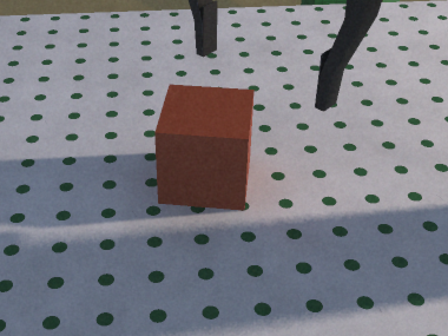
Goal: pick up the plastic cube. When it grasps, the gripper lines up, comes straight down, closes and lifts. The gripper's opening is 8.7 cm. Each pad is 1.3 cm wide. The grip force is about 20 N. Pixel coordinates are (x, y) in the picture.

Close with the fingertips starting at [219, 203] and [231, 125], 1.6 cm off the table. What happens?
It's held firmly, and lifts cleanly.
